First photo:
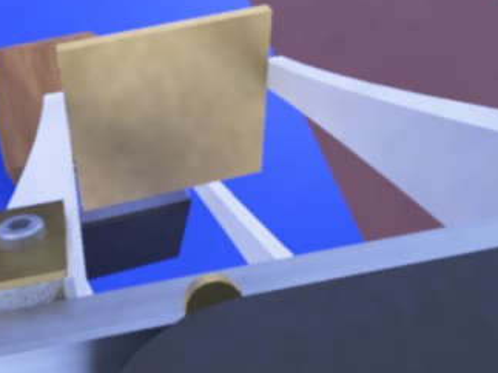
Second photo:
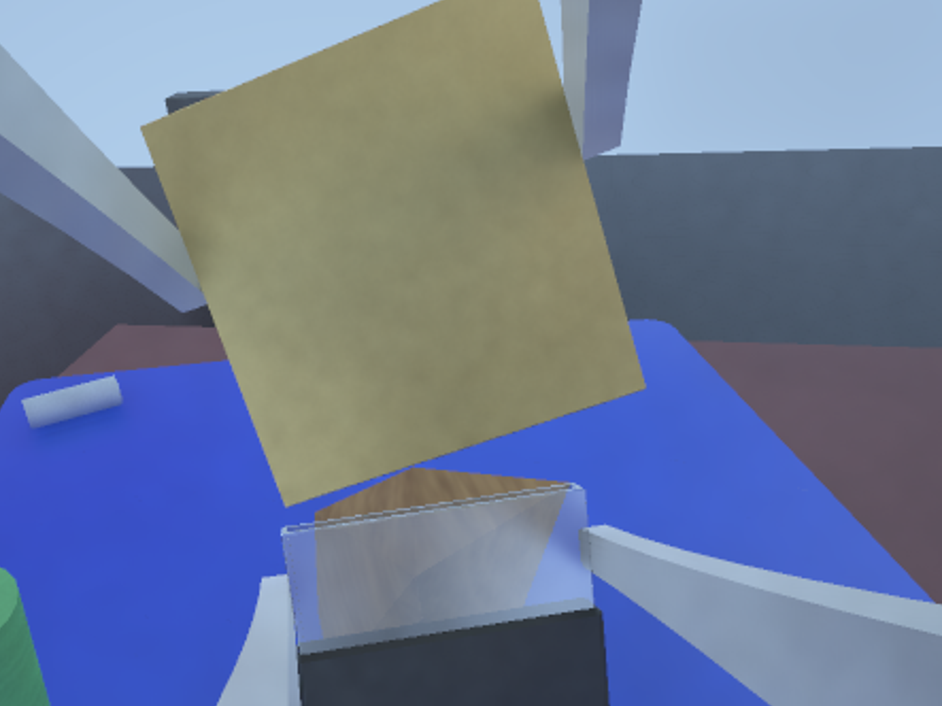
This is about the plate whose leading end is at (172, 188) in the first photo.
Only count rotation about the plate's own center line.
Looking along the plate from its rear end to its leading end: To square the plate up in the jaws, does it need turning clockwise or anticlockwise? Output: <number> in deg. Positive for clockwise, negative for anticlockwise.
3.3

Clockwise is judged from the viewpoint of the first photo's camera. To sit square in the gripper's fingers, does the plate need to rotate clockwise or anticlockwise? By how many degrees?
3.3 degrees clockwise

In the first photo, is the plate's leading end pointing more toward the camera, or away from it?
Away

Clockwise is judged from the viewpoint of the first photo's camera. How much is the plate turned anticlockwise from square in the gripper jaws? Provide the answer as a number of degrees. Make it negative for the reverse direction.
3.3

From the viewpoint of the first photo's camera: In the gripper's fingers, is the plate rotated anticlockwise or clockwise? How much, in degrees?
3.3 degrees anticlockwise
